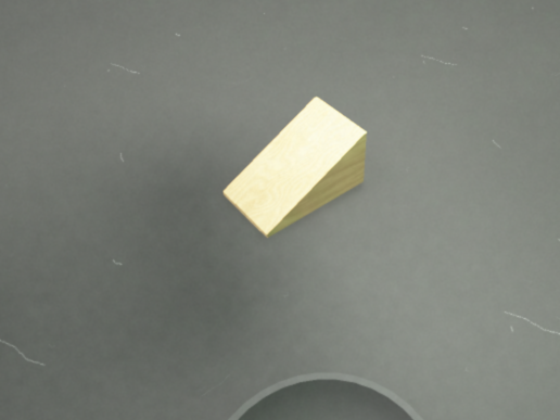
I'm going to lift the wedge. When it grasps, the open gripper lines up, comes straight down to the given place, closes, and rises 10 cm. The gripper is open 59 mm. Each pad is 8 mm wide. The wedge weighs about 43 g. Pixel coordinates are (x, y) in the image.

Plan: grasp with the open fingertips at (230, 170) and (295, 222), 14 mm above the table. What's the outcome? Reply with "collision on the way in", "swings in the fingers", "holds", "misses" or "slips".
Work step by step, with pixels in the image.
Way in: clear.
Between the pads: nothing. They close 4 mm short of it.
Answer: misses
